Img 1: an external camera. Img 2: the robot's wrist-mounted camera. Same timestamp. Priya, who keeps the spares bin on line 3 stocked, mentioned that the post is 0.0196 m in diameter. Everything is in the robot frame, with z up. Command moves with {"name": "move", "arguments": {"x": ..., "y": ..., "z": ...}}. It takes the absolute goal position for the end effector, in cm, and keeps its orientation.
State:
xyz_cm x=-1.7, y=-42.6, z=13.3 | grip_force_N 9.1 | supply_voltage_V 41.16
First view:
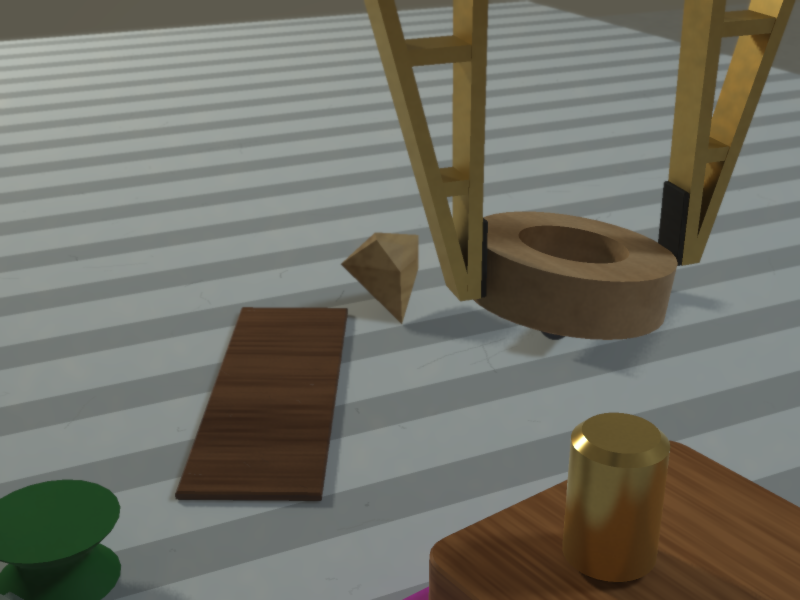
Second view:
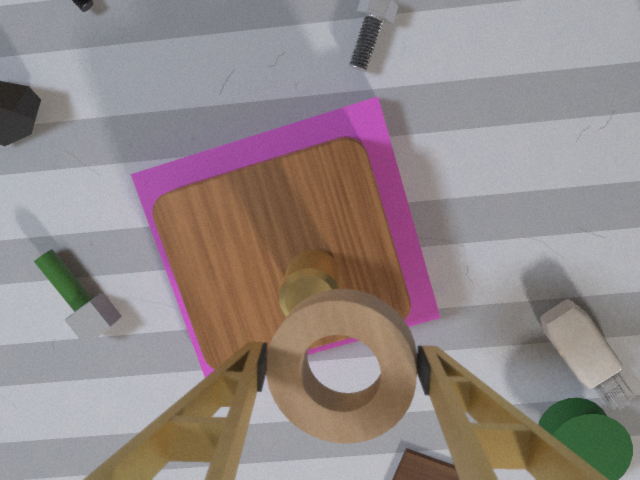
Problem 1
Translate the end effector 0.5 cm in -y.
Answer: {"name": "move", "arguments": {"x": -1.7, "y": -43.1, "z": 13.3}}
